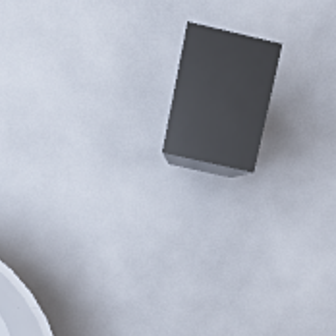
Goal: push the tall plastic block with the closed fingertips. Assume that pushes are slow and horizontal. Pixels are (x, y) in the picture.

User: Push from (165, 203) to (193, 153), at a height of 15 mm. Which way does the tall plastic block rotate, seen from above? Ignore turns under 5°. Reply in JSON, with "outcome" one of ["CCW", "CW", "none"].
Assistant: {"outcome": "none"}
